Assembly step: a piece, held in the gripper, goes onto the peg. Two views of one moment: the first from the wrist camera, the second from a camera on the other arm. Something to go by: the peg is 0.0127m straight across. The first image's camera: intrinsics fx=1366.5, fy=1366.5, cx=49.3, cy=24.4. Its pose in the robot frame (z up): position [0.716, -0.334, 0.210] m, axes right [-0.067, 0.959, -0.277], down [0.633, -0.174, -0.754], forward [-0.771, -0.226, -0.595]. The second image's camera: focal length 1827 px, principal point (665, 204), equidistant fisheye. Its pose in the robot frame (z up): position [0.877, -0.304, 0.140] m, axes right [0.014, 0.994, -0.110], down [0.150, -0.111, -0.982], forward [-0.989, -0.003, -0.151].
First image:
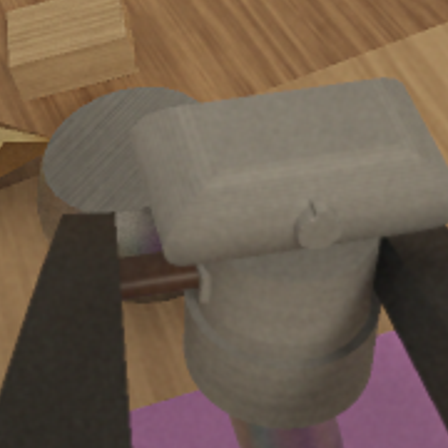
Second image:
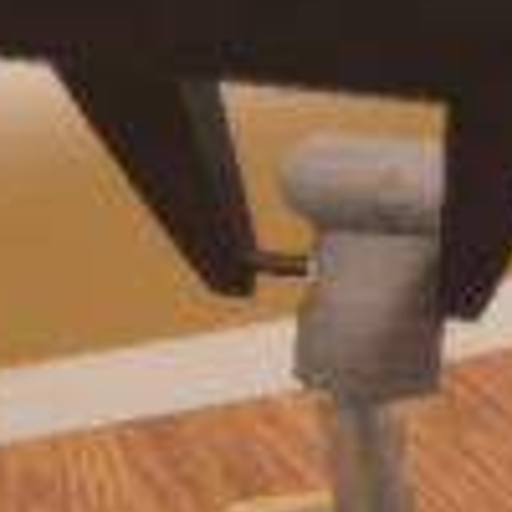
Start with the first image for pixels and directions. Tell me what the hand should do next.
Swing the piece's top 13° left, pivoting on its lower end. Move the piece 1.5 mm left. Then guide it straight on.
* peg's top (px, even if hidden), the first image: (267, 365)
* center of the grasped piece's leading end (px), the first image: (277, 350)
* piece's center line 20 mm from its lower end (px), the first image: (286, 234)
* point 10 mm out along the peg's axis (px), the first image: (251, 312)
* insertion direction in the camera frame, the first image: [0.28, 0.75, 0.60]
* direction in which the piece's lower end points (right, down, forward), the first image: [0.05, 0.78, 0.62]
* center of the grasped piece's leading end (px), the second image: (365, 381)
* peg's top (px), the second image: (358, 399)
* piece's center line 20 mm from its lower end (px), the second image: (377, 250)
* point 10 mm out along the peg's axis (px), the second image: (348, 334)
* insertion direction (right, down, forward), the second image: [0.11, 0.98, 0.15]
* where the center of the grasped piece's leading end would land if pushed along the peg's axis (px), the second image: (368, 398)
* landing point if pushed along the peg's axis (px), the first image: (280, 364)
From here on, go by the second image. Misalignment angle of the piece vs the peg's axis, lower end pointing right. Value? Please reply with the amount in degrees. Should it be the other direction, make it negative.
-13
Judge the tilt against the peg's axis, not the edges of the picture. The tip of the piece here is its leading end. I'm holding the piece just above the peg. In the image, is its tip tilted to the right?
No
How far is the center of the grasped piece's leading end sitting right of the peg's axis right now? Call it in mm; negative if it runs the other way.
+1.5
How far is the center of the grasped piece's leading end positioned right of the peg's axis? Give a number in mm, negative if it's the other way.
+1.5
